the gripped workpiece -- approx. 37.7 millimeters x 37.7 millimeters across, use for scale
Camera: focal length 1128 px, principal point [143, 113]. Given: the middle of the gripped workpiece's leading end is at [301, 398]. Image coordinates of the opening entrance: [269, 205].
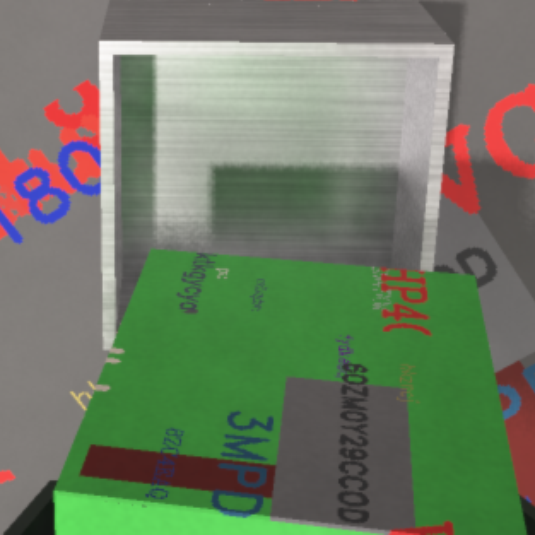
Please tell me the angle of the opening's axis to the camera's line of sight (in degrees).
24

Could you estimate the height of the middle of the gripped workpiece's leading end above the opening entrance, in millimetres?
13

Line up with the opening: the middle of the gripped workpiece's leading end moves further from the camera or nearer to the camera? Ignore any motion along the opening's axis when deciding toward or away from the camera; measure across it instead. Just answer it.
Nearer

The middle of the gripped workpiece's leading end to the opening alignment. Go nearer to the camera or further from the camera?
Nearer

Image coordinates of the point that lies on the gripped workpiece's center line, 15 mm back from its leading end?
[294, 474]

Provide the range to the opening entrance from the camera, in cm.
14.6 cm

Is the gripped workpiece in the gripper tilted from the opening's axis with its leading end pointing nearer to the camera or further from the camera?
Further

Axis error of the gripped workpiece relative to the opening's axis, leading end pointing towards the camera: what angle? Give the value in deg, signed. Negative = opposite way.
-2

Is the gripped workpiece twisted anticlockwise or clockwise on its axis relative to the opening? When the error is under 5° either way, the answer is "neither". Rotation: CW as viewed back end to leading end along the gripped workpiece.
neither

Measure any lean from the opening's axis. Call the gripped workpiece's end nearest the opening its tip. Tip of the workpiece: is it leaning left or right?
Right.

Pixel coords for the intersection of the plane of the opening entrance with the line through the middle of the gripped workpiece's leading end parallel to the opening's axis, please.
[291, 343]

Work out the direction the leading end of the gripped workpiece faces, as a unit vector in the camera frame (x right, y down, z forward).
[0.18, -0.32, 0.93]

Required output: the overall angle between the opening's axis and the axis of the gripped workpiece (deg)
9
